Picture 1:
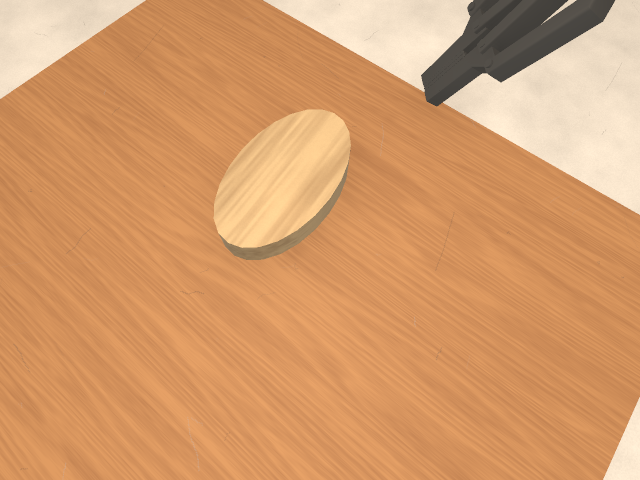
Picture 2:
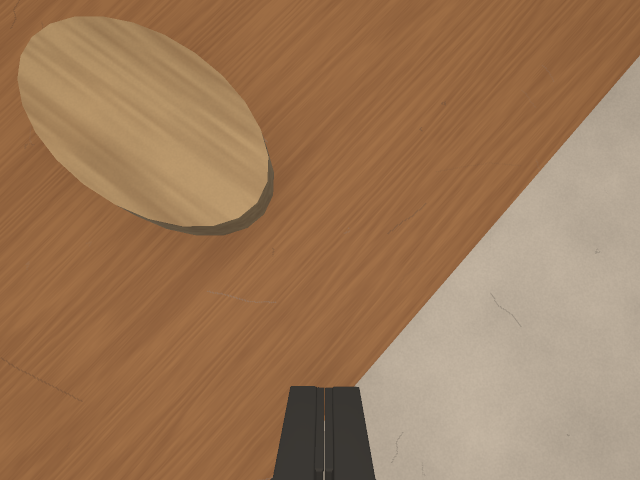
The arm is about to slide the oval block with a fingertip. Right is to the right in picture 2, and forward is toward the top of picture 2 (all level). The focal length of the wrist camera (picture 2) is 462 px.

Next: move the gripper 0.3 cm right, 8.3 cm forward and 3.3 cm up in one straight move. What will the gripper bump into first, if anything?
Nothing

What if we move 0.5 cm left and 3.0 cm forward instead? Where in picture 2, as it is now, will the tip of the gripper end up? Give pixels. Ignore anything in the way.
(308, 306)

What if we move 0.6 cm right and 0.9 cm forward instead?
(344, 371)
